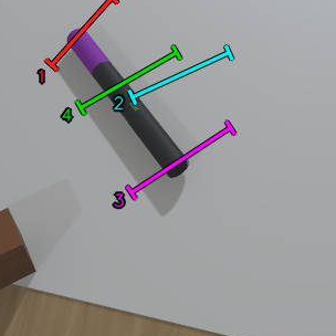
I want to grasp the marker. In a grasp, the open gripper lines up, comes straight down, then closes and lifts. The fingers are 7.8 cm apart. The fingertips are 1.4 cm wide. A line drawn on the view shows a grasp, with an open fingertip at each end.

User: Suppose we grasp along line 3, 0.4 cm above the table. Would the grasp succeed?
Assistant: Yes
